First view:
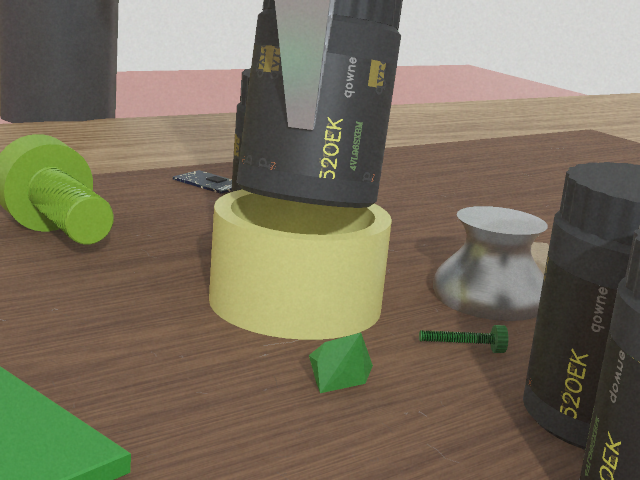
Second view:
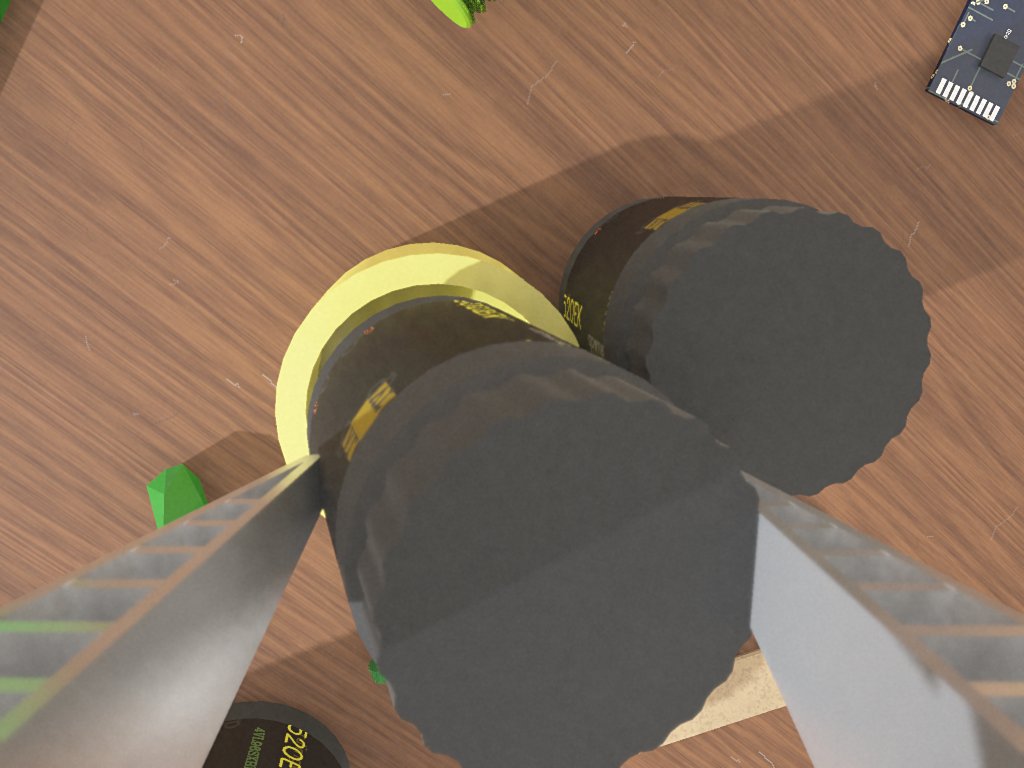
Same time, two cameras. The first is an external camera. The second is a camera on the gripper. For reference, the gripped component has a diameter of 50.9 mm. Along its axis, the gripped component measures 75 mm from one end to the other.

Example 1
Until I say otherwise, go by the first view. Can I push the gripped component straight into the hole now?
No. Swing the gripped component's back end 3 degrees left and 11 degrees closer to the camera, pivoting on its leading end. Shift the gripped component 1 mm left. Then guide it straight in.

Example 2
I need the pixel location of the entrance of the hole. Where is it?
(303, 211)

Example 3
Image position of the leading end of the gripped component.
(306, 196)

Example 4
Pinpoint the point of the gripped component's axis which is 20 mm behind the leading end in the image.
(313, 141)

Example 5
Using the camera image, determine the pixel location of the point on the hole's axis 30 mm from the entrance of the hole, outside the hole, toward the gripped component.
(310, 130)

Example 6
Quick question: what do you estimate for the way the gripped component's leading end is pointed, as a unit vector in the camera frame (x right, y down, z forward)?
[-0.14, 0.98, 0.14]

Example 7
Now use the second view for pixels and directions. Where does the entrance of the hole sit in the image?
(437, 412)

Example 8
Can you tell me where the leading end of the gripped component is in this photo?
(438, 422)

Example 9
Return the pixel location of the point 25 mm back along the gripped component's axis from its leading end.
(471, 462)

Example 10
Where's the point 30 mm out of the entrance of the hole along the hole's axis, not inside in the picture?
(442, 458)

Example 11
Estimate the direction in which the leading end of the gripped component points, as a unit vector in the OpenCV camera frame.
[-0.31, -0.23, 0.92]

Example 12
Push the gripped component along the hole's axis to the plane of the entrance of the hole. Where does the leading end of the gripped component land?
(437, 415)

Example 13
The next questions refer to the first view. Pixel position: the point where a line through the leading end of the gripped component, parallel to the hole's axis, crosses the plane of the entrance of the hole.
(304, 211)
